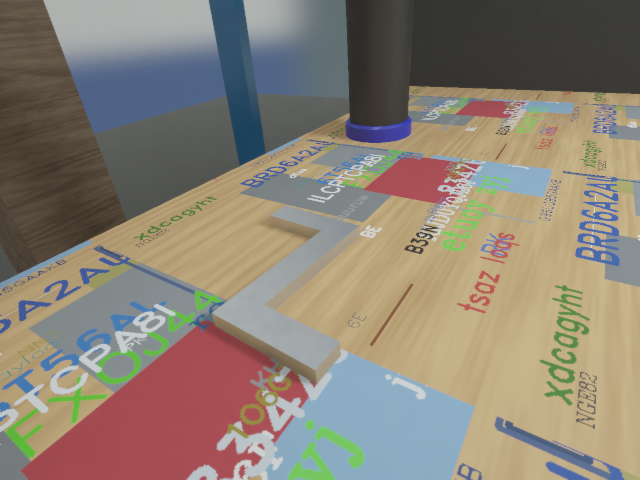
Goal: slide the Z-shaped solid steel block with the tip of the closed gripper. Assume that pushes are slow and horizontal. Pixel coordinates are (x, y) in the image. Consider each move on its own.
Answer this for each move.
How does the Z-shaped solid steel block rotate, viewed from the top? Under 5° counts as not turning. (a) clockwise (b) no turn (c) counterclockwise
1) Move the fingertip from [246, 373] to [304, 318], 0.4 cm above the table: c
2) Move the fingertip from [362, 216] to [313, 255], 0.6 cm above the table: b
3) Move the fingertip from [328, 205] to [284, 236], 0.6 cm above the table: c
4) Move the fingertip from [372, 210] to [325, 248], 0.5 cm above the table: b
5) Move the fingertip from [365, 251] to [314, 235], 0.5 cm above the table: c
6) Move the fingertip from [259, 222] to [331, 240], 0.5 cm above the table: a
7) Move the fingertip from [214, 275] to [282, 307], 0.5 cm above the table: c
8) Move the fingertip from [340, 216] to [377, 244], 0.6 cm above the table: a
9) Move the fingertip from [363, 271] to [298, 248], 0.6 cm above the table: c
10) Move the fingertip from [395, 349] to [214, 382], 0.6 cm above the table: a
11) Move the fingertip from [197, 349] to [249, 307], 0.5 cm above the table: b
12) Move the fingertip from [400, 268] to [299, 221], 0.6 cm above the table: c
